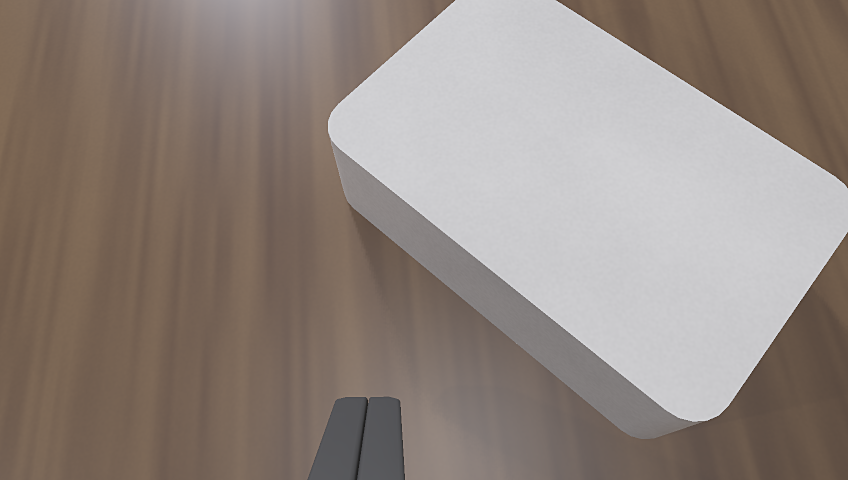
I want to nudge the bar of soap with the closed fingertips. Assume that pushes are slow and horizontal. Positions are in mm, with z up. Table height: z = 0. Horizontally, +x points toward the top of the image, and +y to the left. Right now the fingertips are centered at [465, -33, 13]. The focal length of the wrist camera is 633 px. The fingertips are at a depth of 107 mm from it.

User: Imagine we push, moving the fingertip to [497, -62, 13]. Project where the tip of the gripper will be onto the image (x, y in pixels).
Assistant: [525, 234]

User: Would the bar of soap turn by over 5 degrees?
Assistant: No
